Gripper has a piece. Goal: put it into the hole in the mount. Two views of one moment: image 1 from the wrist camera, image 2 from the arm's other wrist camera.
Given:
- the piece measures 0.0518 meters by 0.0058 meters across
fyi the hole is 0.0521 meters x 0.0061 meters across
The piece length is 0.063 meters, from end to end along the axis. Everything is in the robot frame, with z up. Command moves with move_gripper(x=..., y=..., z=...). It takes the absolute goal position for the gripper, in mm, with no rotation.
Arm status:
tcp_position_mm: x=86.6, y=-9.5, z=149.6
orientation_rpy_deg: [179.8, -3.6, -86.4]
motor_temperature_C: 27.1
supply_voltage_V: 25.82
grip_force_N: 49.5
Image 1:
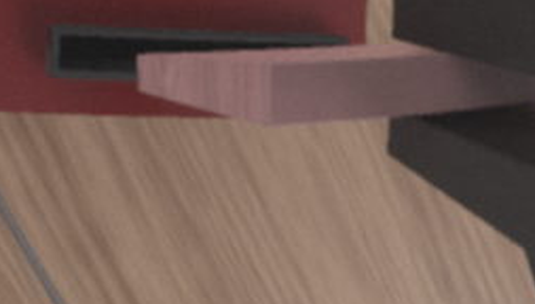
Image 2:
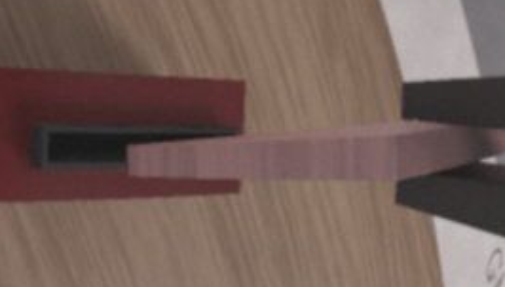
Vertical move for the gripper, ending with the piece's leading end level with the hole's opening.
move_gripper(x=86.6, y=-9.5, z=138.0)
